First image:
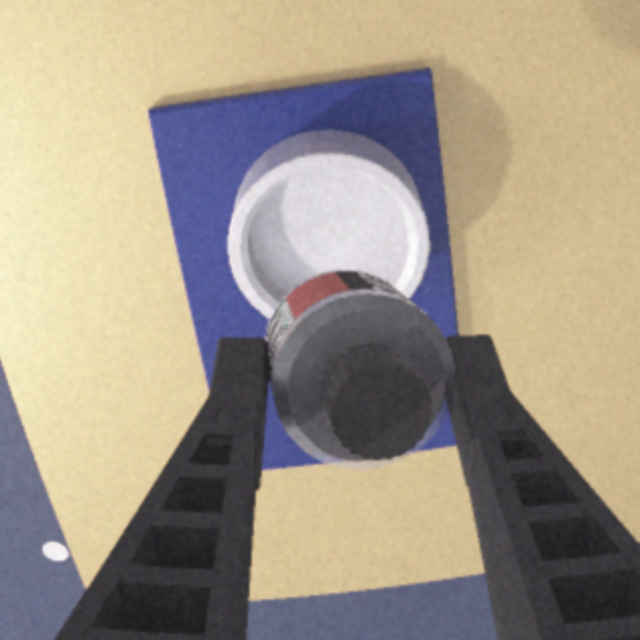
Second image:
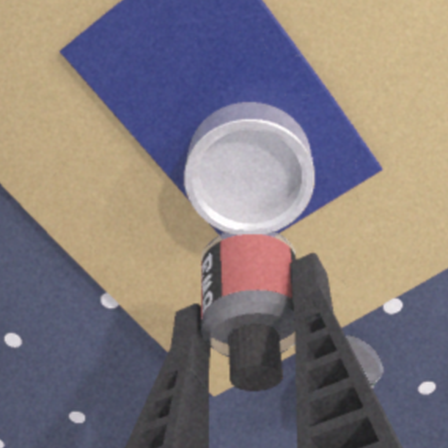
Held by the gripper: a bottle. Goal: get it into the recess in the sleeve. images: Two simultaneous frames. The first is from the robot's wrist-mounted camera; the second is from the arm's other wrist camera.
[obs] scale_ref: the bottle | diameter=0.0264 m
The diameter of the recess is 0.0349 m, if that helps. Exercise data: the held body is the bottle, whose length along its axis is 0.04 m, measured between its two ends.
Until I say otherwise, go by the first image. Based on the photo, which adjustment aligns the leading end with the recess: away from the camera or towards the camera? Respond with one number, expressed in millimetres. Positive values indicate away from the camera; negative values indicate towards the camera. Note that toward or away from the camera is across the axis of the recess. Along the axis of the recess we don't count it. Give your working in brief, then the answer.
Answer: The first image: leading end at (341, 343), recess at (329, 249)
The second image: leading end at (248, 253), recess at (249, 180)
Let g be the gap along the axis, d the offset away from the first image's camera, and s the offset to the right in the first image
s ≈ 1.4 mm
In the first image it looks 16.1 mm out along the axis: 0.42 g + 0.91 d - 0.01 s = 16.1
In the second image it looks 20.4 mm out along the axis: 0.44 g - 0.77 d + 0.46 s = 20.4
Solving: g = 42.0 mm, d = -1.7 mm
So: 1.7
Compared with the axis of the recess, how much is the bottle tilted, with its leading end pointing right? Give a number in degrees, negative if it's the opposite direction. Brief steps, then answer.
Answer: Leading end at (341, 343)
30 mm back along its center line: (370, 392)
If it were straight, that would be at (347, 450)
The difference has a component of 24.6 px right
At about 7.2 px/mm, that's 24.6 / 7.2 = 3.4 mm
Its tail end leans asin(3.4 / 30) = 7° that way, so its leading end points left
So: -7
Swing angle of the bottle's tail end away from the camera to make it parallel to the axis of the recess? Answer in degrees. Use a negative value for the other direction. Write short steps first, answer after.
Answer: Leading end at (341, 343)
30 mm back along its center line: (370, 392)
If it were straight, that would be at (347, 450)
The difference has a component of 50.7 px towards the camera
At about 5.72 px/mm, that's 50.7 / 5.72 = 8.9 mm
Its tail end leans asin(8.9 / 30) = 17° that way, so its leading end points away from the camera
So: 17
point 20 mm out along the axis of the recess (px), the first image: (331, 293)
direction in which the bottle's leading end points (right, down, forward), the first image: [-0.10, 0.05, 0.99]
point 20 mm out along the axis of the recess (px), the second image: (249, 209)
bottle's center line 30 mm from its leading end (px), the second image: (254, 345)
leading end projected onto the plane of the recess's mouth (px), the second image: (248, 186)
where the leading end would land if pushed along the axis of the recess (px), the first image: (335, 242)
